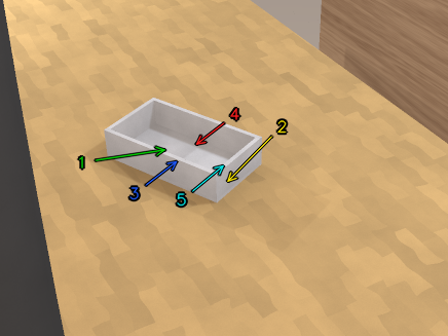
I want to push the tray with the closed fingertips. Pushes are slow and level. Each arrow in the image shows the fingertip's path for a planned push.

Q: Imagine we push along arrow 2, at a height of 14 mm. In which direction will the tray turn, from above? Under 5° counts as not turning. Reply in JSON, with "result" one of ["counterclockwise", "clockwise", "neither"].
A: {"result": "clockwise"}
